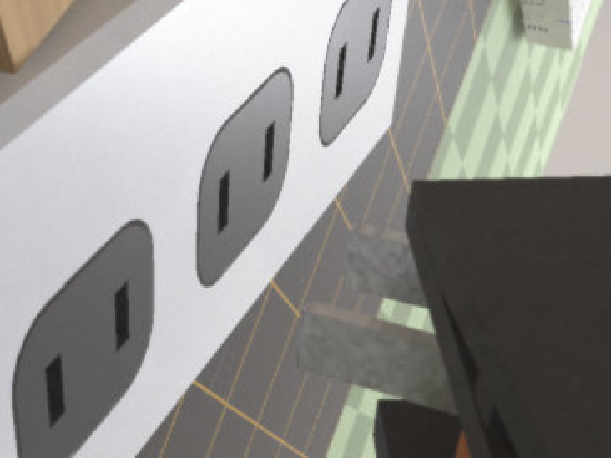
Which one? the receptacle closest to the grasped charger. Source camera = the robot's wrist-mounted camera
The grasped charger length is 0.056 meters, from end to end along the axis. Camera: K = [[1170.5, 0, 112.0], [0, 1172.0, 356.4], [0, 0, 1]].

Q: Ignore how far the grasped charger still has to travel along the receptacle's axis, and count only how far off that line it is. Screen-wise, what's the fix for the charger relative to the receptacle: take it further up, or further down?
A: Take it further down on the screen.
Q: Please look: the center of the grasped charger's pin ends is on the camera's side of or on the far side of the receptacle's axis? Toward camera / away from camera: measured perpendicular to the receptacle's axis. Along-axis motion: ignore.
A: Camera's side
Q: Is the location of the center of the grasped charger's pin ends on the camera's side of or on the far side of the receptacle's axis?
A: Camera's side
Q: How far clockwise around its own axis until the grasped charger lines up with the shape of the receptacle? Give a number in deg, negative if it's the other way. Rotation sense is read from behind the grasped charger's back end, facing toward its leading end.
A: 0.0
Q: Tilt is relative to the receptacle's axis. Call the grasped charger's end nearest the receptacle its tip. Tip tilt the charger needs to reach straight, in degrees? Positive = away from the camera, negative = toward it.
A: +2.7°
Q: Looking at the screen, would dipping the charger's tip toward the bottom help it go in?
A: No
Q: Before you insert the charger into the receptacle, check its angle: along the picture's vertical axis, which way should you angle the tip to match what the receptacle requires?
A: Up
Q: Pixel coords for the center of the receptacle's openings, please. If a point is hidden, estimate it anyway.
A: (89, 352)
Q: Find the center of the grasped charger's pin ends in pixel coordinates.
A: (324, 292)
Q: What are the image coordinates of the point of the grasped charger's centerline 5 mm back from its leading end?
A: (380, 307)
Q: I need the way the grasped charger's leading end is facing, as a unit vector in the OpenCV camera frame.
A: [-0.90, -0.27, 0.35]
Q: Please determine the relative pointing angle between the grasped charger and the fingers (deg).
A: 63.5°
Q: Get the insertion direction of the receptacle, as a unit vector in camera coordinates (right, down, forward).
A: [-0.87, -0.30, 0.39]
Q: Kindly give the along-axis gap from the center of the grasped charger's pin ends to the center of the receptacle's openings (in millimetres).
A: 20.9 mm
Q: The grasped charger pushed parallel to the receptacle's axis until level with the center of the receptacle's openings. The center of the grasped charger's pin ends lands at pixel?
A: (117, 230)
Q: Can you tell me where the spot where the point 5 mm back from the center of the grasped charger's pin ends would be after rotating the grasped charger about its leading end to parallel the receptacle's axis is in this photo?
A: (379, 308)
